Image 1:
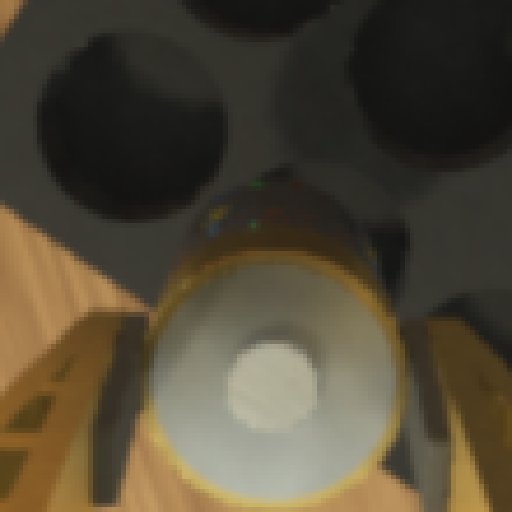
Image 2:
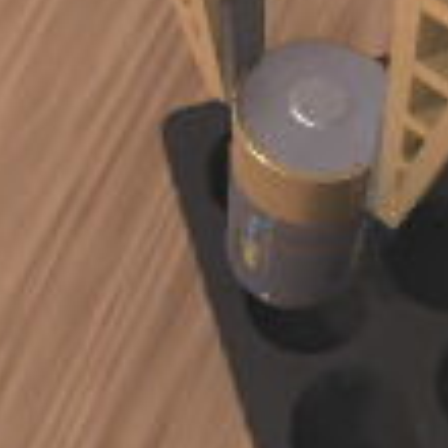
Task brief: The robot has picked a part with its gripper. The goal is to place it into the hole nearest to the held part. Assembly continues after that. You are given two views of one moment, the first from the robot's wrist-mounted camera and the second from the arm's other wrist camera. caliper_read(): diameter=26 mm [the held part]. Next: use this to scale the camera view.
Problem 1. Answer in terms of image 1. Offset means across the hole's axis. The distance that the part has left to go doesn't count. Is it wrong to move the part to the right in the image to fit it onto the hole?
No
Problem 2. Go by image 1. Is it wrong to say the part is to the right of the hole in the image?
Yes
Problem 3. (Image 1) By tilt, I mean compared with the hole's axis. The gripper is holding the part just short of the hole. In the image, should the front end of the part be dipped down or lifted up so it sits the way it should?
up
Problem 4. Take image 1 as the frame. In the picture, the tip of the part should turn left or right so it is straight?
right
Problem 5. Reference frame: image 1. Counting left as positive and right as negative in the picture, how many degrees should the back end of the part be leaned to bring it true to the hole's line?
4°
